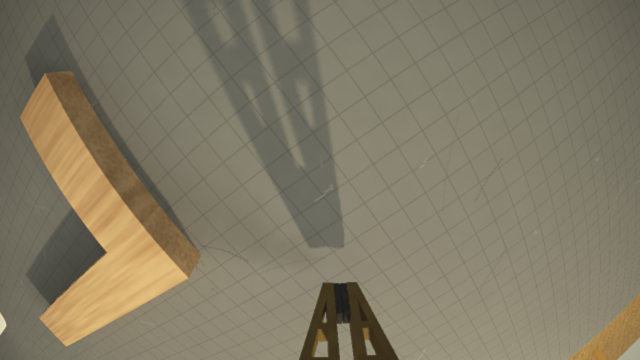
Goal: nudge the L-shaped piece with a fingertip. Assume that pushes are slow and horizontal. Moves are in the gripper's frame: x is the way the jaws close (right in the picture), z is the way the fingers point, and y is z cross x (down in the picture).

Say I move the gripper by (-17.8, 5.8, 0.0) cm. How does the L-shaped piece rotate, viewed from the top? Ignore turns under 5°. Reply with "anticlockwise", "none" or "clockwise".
clockwise

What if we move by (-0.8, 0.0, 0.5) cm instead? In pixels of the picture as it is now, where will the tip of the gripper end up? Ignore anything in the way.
(319, 280)
